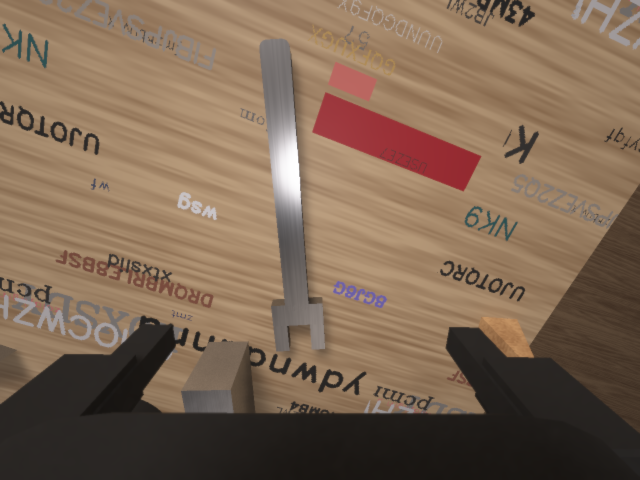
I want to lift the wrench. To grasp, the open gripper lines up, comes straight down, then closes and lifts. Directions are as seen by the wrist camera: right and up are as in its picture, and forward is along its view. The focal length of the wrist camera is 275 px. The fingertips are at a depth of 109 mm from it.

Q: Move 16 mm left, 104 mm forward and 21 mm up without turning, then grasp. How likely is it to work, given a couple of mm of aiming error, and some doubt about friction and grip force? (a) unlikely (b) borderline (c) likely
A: c

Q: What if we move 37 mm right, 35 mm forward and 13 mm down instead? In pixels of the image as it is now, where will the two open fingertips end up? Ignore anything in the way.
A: (282, 334) and (484, 336)

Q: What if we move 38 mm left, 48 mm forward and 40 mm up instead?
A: (153, 234) and (341, 237)

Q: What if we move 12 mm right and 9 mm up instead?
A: (207, 311) and (476, 314)

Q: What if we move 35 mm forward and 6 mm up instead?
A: (211, 299) and (415, 301)
